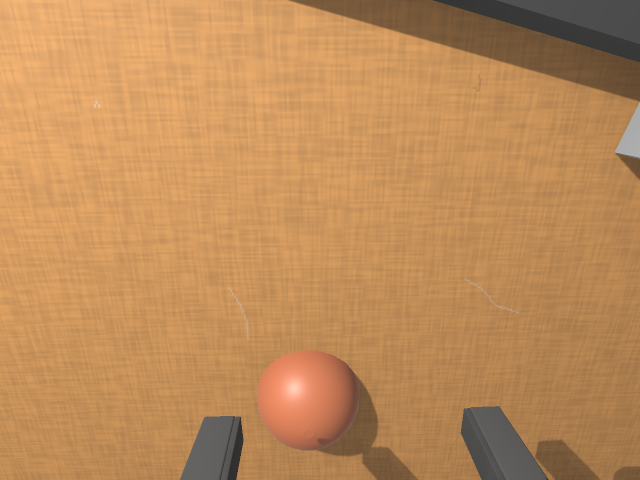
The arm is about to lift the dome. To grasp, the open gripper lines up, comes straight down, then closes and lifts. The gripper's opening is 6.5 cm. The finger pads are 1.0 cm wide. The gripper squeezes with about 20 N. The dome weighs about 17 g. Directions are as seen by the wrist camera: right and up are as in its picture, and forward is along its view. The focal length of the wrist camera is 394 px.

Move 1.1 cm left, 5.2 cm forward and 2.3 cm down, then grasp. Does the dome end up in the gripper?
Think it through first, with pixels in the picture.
Open fingertips: [240, 424] and [391, 418]
Their height above the table: 1.6 cm
Way in: clear.
The fingers overlap it by 0.8 cm from their tips.
They meet a corner or a slope.
That's too steep for friction to hold.
Answer: No.
